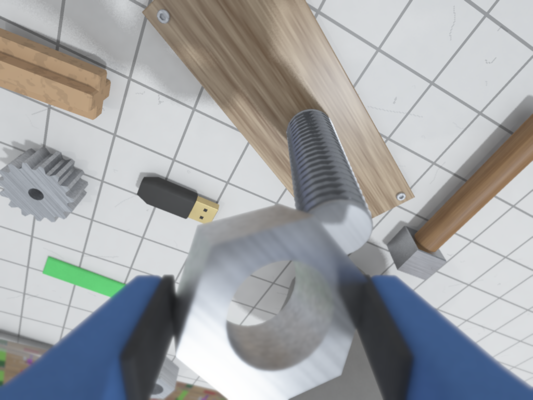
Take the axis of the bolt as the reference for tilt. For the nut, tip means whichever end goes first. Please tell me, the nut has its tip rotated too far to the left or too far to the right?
Too far to the left.

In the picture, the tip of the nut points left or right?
left

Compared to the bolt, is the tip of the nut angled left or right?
Left.

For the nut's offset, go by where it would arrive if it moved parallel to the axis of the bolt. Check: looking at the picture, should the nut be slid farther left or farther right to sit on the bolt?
Farther right

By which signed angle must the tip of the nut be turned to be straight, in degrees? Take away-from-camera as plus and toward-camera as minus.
-26°

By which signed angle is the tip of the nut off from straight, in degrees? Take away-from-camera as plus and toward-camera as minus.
+26°

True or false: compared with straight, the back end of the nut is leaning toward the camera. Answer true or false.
true
